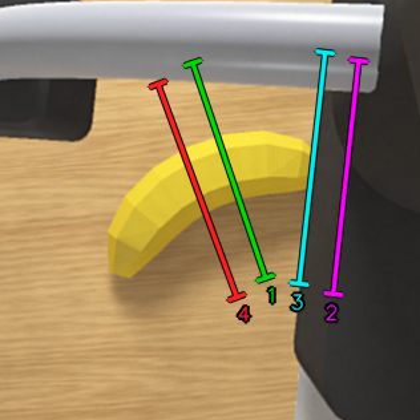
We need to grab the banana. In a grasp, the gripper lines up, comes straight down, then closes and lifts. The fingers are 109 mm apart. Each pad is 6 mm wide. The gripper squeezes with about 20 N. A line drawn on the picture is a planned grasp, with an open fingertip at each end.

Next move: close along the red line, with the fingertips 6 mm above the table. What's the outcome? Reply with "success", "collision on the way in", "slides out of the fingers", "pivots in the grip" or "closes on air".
success
